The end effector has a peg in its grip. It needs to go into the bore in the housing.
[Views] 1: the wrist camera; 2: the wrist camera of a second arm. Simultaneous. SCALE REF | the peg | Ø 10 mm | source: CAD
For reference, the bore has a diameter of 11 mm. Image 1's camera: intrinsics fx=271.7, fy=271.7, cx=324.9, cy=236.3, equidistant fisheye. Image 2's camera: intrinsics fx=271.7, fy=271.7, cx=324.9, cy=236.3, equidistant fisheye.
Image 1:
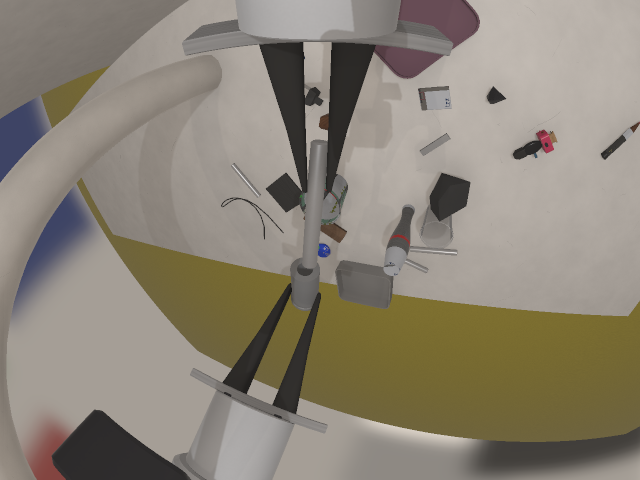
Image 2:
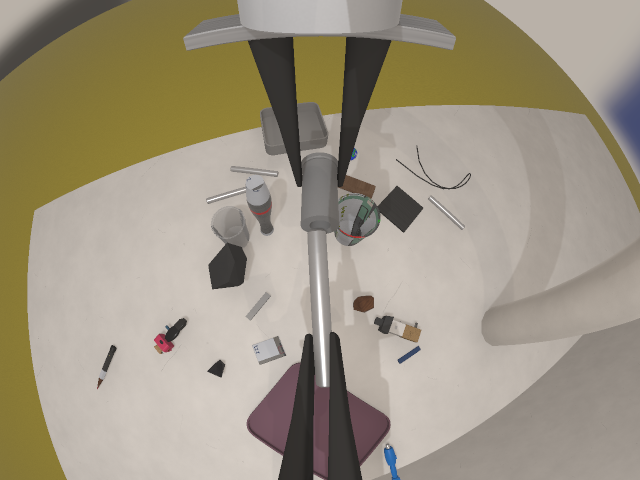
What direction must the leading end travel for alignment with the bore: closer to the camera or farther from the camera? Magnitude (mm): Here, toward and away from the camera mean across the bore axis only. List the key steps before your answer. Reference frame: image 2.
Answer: Image 2: leading end at x=316, y=230, bore at x=320, y=225
Image 1: leading end at x=309, y=264, bore at x=305, y=269
Let g be the gap along the axis, d the offset away from image 2's camera, and s the offset to the right in image 2
s ≈ -1.8 mm
In image 2 it looks 2.8 mm out along the axis: 0.88 g + 0.48 d = 2.8
In image 1 it looks 2.8 mm out along the axis: 0.56 g + 0.77 d + 0.31 s = 2.8
Solving: g = 1.3 mm, d = 3.4 mm
Answer: Closer, 3.4 mm
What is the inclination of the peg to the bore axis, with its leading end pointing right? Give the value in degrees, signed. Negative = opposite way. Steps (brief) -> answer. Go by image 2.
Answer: Leading end at x=316, y=230
50 mm back along its center line: x=321, y=326
If it were straight, that would be at x=316, y=326
The difference has a component of 4.9 px right
At about 2.04 px/mm, that's 4.9 / 2.04 = 2.4 mm
Its tail end leans asin(2.4 / 50) = 3° that way, so its leading end points left
Answer: -3
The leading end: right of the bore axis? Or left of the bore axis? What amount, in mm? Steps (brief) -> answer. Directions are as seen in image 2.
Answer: Leading end at x=316, y=230, bore at x=320, y=225
Gap along the axis ≈ 1.3 mm
Pushed straight in, it lands at x=316, y=228
Its miss has a component of 3.4 px left
Scale that way ≈ 1.9 px/mm
Offset = 3.4 / 1.9 = 1.8 mm
Answer: Left, 1.8 mm
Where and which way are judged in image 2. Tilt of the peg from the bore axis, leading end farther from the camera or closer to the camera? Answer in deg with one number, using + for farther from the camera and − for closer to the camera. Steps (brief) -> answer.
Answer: If it were straight, the peg would be seen about 62° from end-on
It's seen about 79° from end-on
Its tail end leans 79 - 62 = 17° farther from the camera, so its leading end points closer to the camera
Answer: -17
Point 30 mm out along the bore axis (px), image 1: x=304, y=240
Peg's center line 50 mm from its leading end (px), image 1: x=315, y=197
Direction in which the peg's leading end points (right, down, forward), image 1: [-0.10, 0.84, 0.54]
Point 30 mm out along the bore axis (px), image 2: x=320, y=280
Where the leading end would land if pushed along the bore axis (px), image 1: x=309, y=266
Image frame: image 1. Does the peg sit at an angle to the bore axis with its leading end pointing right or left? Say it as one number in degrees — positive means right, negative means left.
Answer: -3
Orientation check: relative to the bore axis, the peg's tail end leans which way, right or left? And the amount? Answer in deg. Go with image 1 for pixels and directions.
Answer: Right, 3 degrees
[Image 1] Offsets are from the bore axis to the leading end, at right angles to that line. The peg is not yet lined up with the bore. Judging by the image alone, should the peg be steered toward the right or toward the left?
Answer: Toward the left
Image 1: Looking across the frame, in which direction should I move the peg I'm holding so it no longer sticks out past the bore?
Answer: To the left.
